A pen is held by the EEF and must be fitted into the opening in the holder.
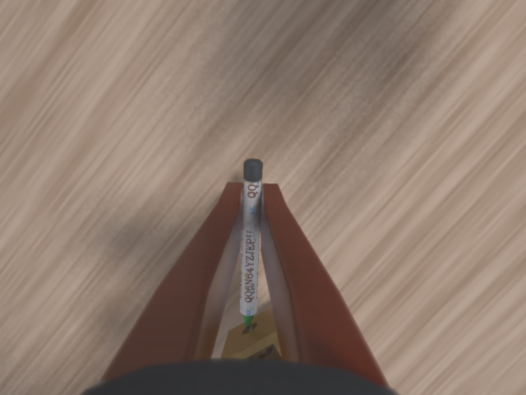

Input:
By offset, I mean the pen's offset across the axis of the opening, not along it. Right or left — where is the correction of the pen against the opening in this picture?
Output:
Right
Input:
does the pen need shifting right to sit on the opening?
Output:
yes
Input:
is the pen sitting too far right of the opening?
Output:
no
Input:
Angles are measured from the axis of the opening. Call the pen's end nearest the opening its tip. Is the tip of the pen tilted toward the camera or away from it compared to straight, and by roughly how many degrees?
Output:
Away from the camera, 25°
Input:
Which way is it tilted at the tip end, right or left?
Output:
left
